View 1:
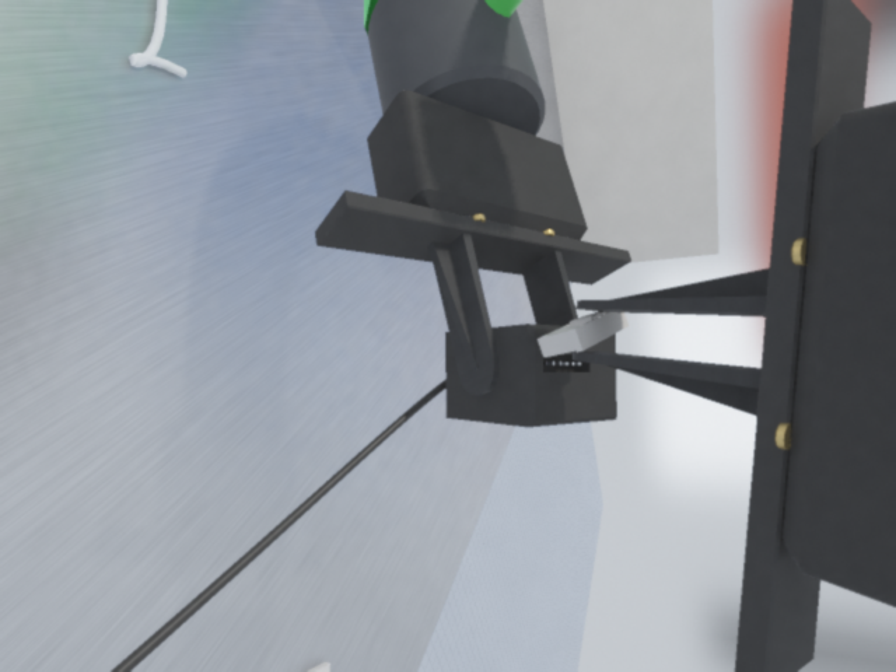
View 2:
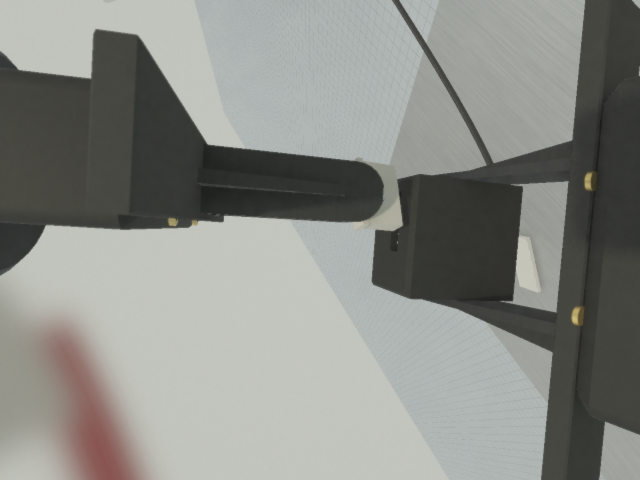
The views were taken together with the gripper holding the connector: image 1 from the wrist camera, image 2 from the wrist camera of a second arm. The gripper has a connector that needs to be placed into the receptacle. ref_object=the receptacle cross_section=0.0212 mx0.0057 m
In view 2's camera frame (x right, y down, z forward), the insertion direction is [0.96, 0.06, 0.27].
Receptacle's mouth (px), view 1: [567, 363]
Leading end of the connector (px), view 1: [562, 337]
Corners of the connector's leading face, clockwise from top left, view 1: [536, 339], [580, 318], [586, 335], [543, 357]
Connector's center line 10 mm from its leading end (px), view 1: [589, 330]
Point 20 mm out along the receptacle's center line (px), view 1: [622, 362]
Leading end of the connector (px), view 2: [394, 198]
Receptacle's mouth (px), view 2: [395, 221]
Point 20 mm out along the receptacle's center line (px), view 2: [342, 216]
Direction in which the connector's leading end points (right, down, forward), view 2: [0.92, 0.06, 0.40]
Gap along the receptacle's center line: 4.7 mm
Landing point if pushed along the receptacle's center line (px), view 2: [407, 199]
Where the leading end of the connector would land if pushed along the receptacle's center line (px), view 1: [551, 338]
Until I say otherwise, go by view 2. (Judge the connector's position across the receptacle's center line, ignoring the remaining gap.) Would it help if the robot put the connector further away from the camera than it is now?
Yes
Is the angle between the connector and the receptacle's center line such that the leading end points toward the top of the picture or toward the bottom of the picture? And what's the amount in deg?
Down, 1 degree
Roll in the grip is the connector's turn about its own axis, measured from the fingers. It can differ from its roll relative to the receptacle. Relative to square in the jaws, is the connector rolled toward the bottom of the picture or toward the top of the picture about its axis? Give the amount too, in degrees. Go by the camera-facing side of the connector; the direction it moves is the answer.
Up, 20 degrees
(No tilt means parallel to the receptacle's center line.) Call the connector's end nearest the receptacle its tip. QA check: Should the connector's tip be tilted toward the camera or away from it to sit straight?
The tip should be tilted 7° toward the camera.
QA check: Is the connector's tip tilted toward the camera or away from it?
The tip is tilted 7° away from the camera.
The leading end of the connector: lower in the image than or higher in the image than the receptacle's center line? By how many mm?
Higher, 7.7 mm
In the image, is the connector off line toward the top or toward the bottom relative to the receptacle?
Toward the top
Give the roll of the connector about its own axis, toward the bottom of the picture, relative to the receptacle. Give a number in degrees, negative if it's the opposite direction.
-20
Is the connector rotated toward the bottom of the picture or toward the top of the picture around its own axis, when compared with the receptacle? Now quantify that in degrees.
Up, 20 degrees
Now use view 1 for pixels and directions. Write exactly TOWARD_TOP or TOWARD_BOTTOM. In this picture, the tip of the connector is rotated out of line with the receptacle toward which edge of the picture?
TOWARD_BOTTOM
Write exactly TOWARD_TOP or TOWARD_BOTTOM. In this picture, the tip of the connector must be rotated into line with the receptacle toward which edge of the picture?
TOWARD_TOP
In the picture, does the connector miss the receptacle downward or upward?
It misses upward in the picture.
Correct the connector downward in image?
Yes
